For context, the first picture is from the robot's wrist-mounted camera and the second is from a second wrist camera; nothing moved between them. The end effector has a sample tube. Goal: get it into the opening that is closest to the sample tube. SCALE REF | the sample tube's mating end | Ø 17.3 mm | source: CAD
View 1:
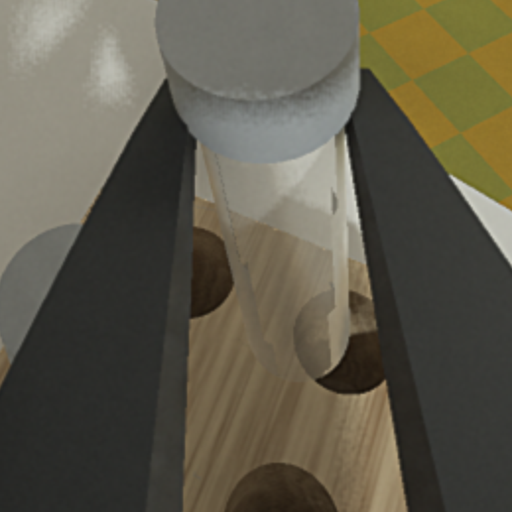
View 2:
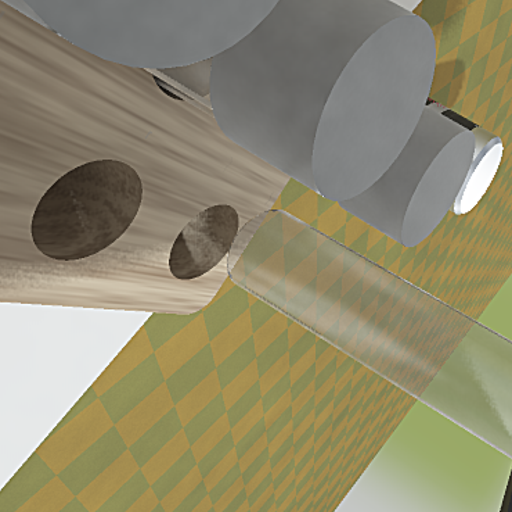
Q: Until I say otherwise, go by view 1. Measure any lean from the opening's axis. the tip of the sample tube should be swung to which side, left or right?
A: left

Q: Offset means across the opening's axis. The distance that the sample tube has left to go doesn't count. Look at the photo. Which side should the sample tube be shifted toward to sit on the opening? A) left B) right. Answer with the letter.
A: B

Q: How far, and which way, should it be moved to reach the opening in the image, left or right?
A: 8 mm right

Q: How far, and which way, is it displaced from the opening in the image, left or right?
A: 8 mm left

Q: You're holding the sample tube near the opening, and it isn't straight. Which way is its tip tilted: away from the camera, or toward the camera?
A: away

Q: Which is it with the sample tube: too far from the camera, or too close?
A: Too close to the camera, 7 mm.
